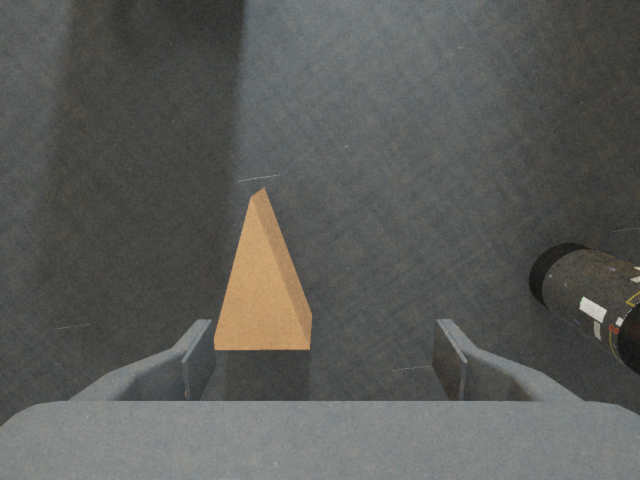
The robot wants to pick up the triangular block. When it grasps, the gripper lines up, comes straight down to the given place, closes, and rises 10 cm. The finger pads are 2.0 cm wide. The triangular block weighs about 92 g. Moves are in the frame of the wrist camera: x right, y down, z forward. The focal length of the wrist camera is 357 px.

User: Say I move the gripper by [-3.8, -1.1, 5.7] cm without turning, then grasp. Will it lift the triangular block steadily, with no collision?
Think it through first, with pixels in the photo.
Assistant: Open fingertips: [176, 292] and [332, 292]
Their height above the table: 3.8 cm
Way in: clear.
The fingers overlap it by 0.4 cm from their tips.
Width at the pads: 4.0 cm
Once gripped, the pads press on it about 20° from head-on.
Weight: about 92 g
Center of mass: [263, 287], 0.4 cm horizontally from the middle of where it's gripped
The pads can hold that.
Answer: Yes.

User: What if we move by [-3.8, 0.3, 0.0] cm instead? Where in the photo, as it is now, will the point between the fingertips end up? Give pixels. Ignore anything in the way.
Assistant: [227, 350]

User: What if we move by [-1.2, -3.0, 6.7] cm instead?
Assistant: [301, 256]

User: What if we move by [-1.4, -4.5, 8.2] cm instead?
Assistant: [299, 231]
